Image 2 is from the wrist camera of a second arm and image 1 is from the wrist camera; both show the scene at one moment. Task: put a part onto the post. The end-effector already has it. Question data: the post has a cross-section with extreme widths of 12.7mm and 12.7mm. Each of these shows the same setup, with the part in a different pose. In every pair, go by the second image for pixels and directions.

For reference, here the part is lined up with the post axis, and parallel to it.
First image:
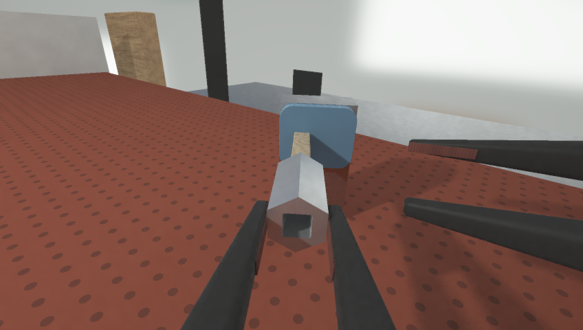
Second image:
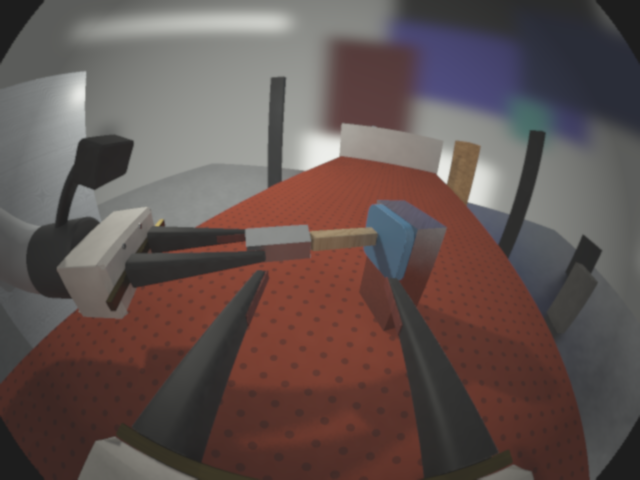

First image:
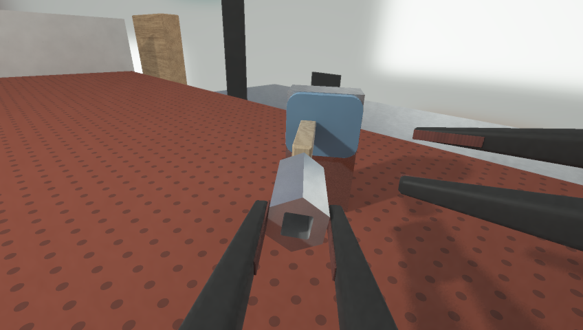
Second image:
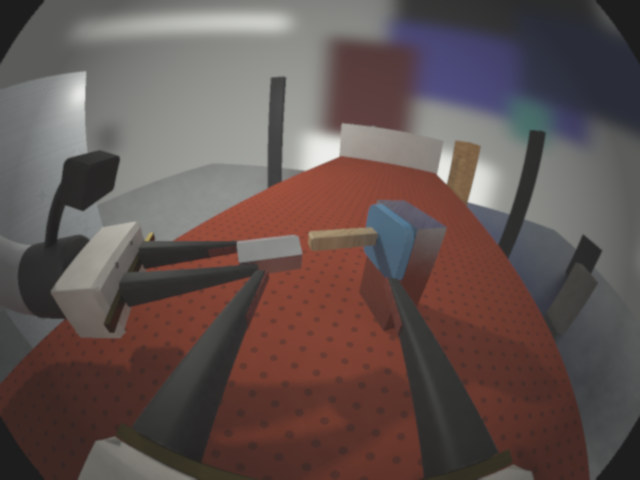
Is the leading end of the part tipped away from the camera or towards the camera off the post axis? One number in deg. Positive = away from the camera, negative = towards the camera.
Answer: 3.2
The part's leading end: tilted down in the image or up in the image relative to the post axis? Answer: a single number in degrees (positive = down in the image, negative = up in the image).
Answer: -2.4
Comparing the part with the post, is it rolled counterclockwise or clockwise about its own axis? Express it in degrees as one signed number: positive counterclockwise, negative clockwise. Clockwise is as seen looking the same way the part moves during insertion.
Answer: -7.1
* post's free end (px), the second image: (309, 241)

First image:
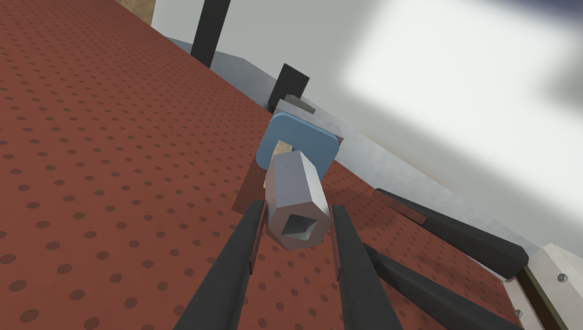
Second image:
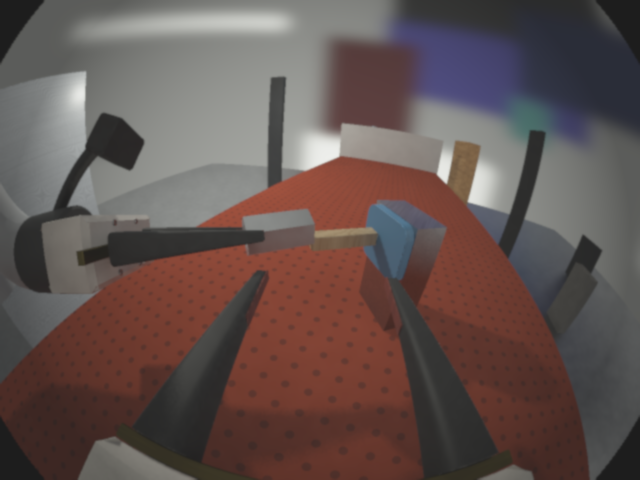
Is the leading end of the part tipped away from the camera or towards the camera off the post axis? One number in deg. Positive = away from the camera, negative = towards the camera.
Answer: 7.8
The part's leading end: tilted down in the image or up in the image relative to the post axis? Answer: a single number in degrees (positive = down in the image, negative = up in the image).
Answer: -4.5
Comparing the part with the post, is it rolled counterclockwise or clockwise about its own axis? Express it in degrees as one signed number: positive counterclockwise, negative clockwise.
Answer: 4.3
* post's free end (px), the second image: (309, 241)
